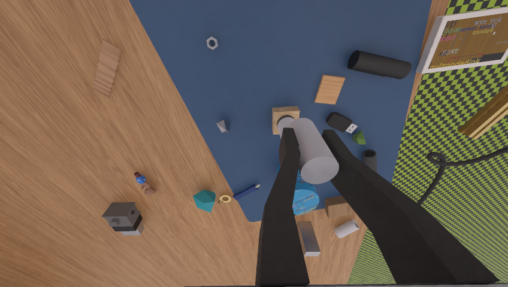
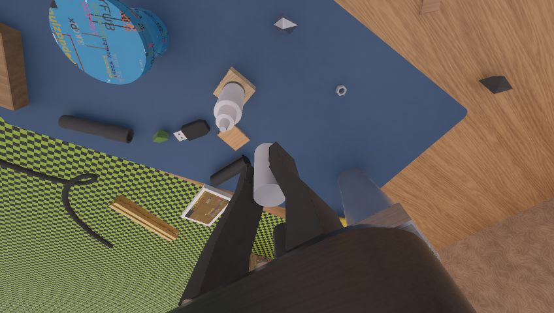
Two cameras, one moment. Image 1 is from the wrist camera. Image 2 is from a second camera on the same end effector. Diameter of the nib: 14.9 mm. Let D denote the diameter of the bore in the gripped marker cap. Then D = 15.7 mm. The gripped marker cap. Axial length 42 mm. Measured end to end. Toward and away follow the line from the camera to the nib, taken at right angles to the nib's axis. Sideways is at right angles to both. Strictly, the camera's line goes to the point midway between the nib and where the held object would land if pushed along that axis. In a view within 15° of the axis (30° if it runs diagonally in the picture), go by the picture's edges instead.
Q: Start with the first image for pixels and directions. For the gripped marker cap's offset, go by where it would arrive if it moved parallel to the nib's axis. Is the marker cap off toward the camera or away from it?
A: toward
